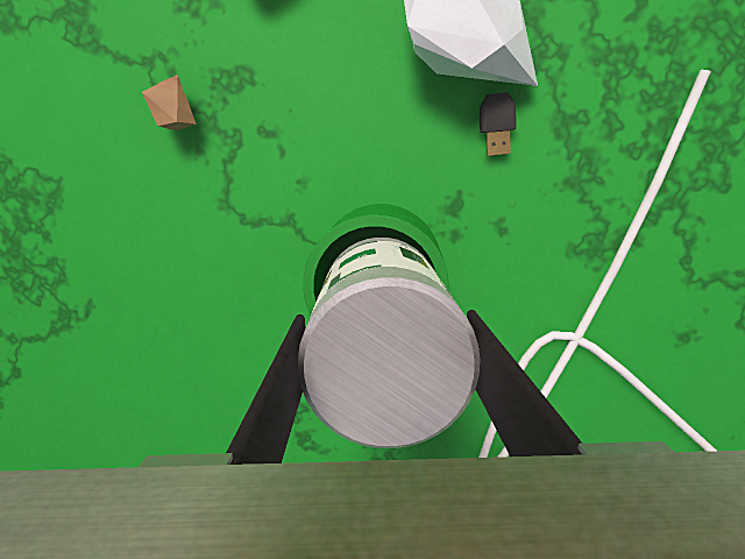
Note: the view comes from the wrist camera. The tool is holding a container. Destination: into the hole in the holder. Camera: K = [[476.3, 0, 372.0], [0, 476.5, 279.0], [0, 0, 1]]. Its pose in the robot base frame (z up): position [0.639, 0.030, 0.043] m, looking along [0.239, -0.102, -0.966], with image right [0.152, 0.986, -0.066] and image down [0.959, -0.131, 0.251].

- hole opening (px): (375, 288)
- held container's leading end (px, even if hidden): (380, 292)
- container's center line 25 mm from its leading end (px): (382, 307)
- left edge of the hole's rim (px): (314, 276)
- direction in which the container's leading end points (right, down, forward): [-0.01, -0.21, 0.98]
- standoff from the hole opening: 6.6 mm
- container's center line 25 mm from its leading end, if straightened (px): (377, 309)
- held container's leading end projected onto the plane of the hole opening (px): (381, 288)
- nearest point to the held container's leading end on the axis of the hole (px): (374, 292)
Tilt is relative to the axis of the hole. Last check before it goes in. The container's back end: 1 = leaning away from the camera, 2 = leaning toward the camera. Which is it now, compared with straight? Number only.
2
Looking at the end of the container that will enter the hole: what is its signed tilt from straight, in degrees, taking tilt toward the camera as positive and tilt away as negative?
-3°
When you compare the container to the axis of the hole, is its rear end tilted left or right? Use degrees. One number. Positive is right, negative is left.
4
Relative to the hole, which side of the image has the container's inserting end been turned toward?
Left
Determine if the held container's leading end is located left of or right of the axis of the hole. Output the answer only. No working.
right
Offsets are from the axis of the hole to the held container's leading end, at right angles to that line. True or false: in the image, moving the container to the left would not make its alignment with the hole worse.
True
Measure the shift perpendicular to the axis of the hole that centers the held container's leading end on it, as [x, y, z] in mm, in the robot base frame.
[-0.5, -3.0, 0.0]
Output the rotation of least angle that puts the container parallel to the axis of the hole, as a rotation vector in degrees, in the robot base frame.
[5, 2, 0]
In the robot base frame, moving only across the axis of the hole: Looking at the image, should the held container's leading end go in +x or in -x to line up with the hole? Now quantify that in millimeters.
-x, 0.5 mm
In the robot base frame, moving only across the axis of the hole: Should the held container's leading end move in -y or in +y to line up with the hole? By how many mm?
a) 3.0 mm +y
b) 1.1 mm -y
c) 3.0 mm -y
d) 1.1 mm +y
c
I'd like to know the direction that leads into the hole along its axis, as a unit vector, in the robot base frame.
[0.00, 0.00, -1.00]
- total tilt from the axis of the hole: 5°
